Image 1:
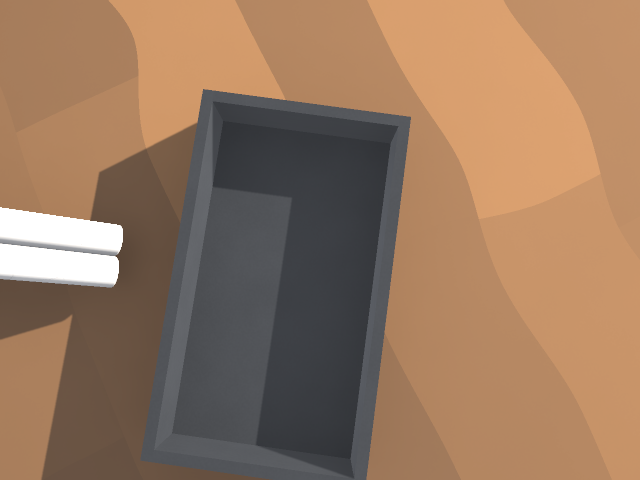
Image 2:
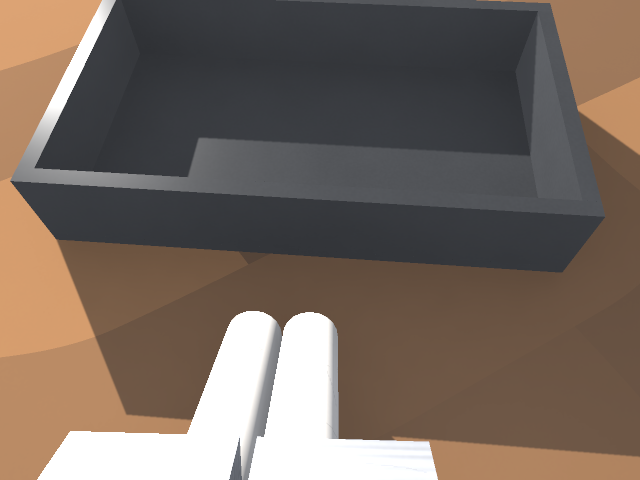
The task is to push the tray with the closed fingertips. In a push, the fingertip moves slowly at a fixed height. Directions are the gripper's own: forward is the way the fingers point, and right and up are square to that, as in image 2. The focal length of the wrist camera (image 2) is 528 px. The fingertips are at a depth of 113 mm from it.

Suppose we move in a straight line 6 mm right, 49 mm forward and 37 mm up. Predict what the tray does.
It slides along with almost no turn.

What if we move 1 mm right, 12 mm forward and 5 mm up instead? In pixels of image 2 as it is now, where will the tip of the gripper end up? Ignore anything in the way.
[291, 296]
